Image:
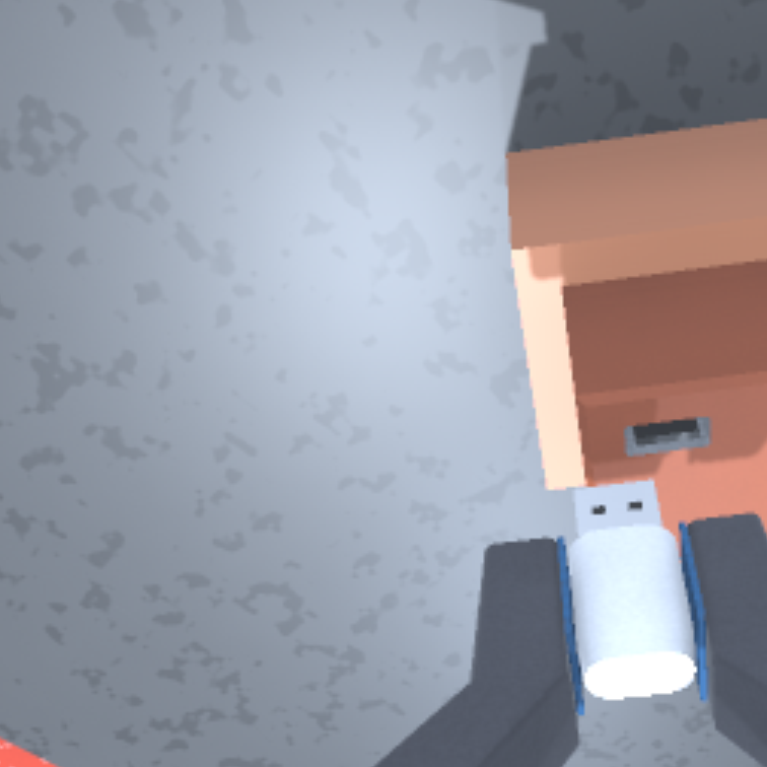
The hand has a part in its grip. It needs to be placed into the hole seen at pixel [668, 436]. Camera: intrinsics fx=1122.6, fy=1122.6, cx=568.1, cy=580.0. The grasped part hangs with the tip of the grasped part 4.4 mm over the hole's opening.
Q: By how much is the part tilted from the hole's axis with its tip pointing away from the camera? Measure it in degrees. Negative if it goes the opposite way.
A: -3

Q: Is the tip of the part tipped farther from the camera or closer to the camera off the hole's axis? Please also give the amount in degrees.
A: 3° closer

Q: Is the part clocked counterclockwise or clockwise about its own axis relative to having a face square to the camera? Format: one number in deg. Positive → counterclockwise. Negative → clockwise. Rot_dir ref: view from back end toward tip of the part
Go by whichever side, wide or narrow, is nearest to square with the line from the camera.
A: -2

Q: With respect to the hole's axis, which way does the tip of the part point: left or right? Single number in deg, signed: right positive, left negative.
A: +1

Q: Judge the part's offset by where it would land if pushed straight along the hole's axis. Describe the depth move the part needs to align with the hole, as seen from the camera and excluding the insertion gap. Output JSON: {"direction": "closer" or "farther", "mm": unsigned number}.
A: {"direction": "closer", "mm": 5.4}

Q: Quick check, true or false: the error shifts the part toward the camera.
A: False
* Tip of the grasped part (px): [614, 495]
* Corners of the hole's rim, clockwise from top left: [623, 426], [710, 415], [711, 445], [626, 456]
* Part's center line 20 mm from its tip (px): [627, 587]
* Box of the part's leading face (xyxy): [573, 478, 655, 511]
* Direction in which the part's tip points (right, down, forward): [-0.06, -0.69, 0.73]
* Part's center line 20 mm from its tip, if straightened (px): [628, 582]
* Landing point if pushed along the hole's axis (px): [611, 478]
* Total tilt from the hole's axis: 3°
